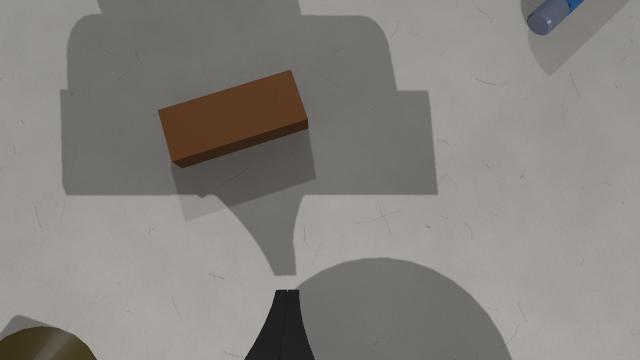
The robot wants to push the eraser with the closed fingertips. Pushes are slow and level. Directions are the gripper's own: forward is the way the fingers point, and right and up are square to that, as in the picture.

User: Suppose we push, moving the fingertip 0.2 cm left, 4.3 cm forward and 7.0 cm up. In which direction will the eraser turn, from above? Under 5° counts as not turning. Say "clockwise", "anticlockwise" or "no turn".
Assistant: anticlockwise

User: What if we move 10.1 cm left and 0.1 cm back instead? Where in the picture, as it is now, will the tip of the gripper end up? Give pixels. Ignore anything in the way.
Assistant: [8, 297]
